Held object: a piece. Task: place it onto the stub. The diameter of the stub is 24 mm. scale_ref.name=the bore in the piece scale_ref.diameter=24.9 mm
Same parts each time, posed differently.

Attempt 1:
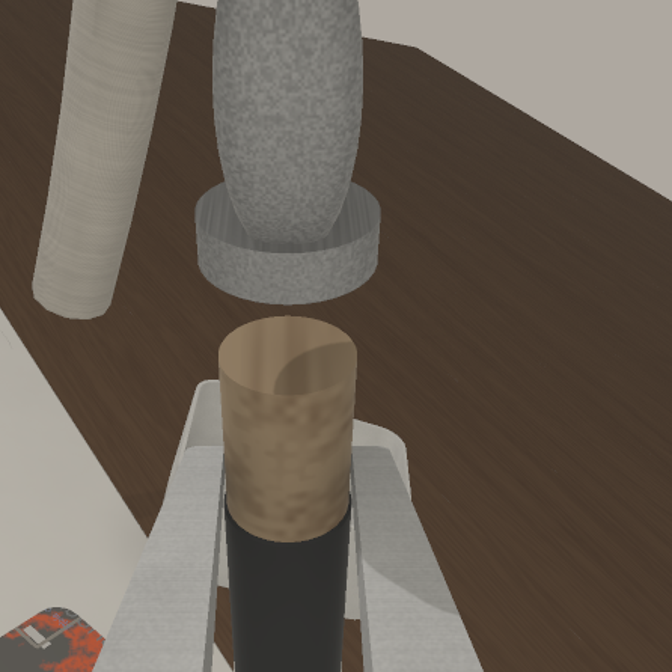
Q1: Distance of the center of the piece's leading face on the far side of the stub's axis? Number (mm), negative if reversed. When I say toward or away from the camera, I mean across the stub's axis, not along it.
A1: 0.0
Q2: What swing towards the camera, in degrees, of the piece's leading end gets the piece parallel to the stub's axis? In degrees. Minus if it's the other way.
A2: 0
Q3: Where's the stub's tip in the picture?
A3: (287, 353)
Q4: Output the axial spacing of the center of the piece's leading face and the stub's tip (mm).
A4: 18.2 mm

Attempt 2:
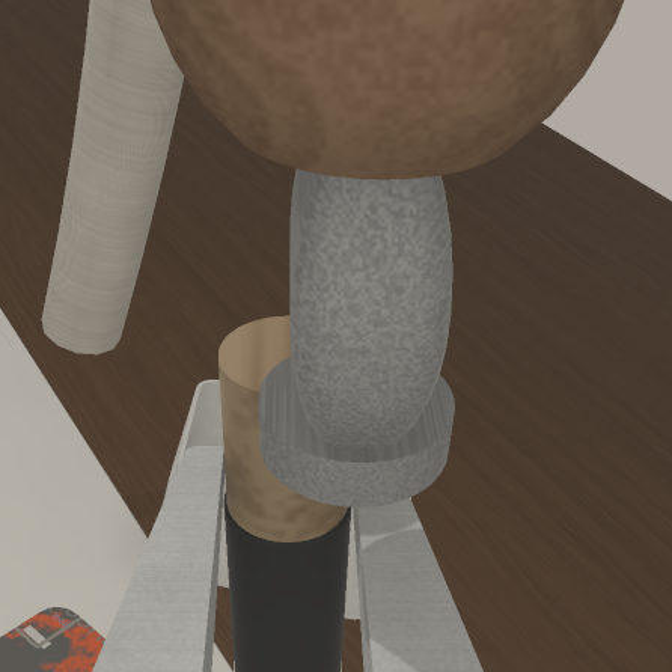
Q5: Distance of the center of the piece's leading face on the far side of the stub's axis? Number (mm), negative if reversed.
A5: -23.6
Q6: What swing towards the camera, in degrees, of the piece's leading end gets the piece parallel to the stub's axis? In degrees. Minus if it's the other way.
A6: 0
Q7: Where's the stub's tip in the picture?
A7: (287, 353)
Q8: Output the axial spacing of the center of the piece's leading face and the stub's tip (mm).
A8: 0.1 mm

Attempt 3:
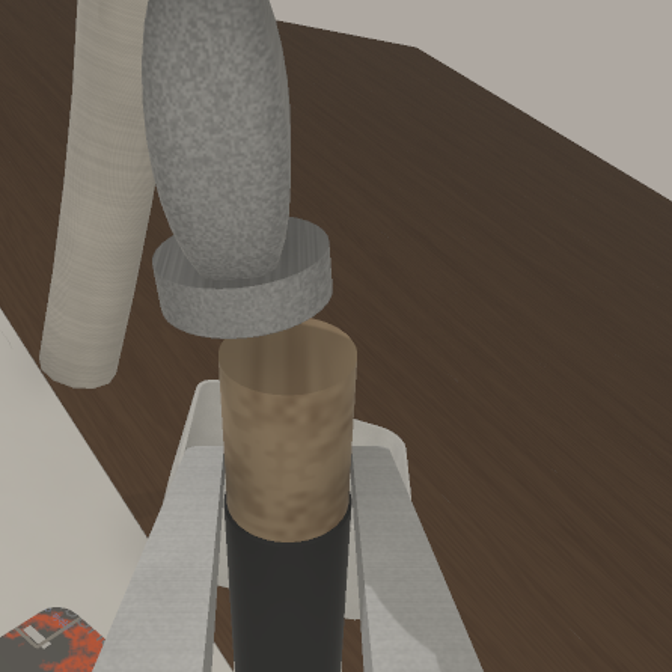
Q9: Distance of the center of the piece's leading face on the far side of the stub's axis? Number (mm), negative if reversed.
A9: 1.1
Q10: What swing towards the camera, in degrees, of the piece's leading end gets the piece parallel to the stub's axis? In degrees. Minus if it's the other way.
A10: -5
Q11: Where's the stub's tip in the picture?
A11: (287, 353)
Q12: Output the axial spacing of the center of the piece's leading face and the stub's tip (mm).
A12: 10.6 mm

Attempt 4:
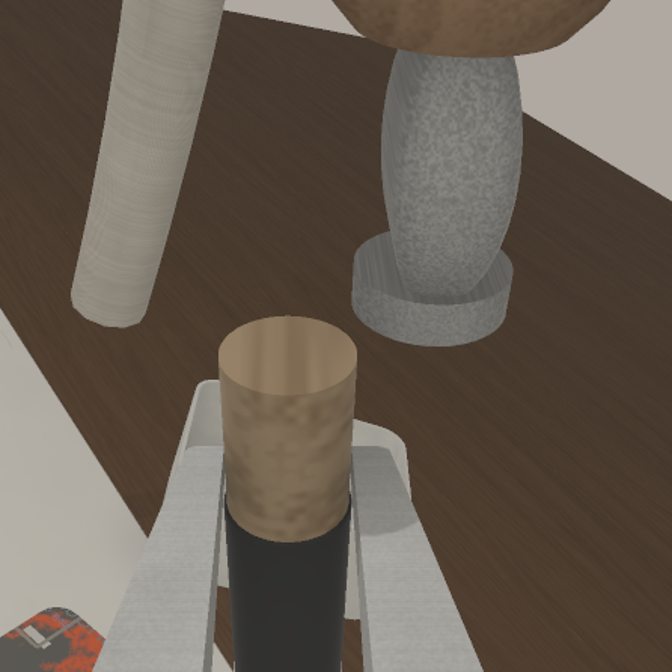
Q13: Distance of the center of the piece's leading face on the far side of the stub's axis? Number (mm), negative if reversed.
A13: 18.1
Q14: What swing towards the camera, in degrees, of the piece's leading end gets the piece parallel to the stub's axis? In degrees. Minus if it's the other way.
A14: 0
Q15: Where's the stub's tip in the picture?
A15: (287, 353)
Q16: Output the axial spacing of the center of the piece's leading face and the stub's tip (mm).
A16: 0.2 mm

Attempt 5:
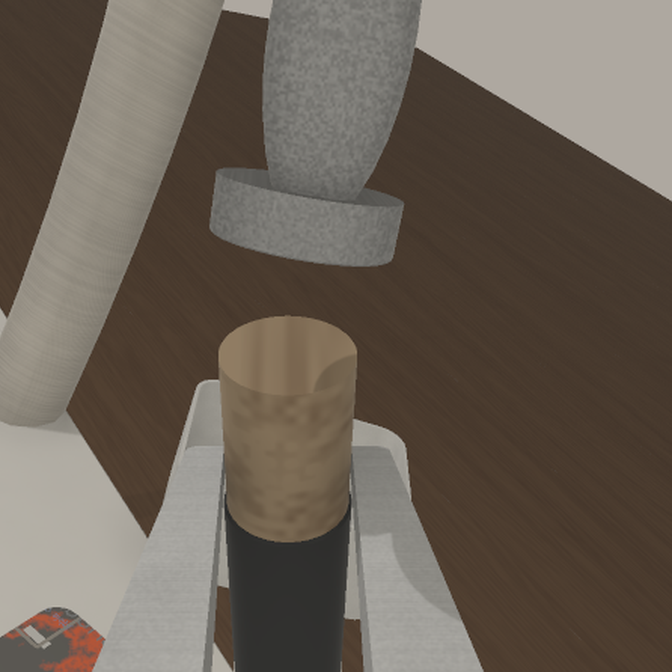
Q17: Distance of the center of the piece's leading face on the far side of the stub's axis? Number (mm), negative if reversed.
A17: -2.8
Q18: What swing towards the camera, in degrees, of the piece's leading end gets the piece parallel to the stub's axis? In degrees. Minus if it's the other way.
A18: -18
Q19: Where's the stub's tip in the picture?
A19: (287, 353)
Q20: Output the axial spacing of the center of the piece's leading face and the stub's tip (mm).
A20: 22.4 mm
